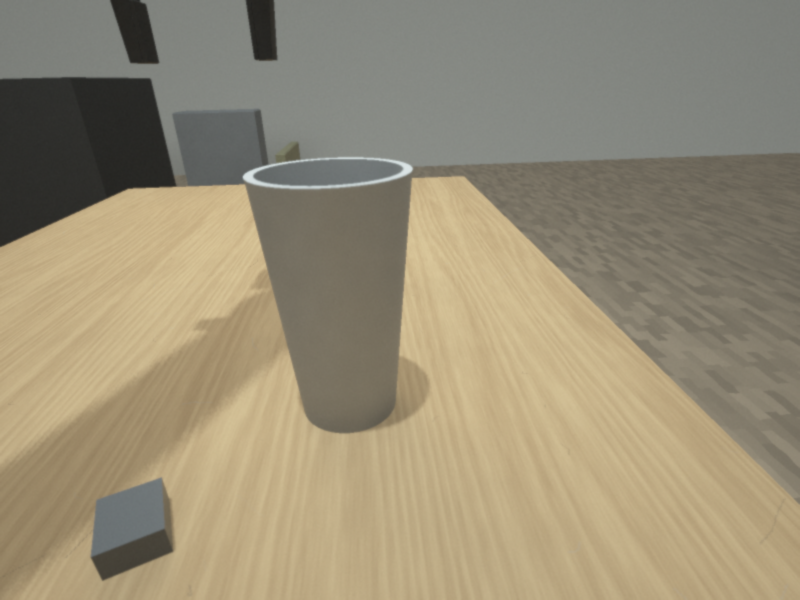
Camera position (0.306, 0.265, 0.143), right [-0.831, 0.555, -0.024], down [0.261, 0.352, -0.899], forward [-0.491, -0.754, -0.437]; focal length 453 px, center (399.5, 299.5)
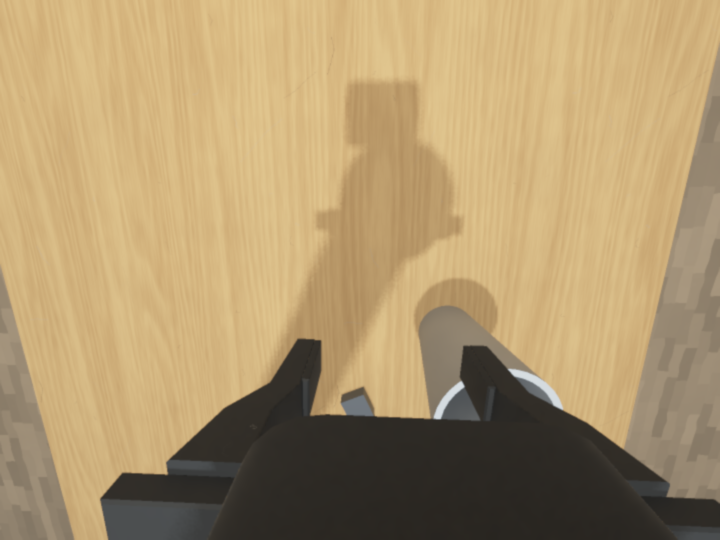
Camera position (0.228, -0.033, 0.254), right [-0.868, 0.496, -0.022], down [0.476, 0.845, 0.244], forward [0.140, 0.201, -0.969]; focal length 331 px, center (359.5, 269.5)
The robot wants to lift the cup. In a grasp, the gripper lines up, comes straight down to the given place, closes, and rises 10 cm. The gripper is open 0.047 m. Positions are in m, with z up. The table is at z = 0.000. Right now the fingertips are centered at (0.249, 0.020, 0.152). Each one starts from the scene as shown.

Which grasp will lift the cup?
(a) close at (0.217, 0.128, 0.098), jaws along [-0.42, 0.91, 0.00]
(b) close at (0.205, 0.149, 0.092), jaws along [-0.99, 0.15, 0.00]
(a)

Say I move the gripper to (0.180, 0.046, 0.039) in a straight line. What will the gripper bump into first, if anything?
Nothing

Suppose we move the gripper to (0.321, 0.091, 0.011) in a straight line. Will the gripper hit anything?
Yes.
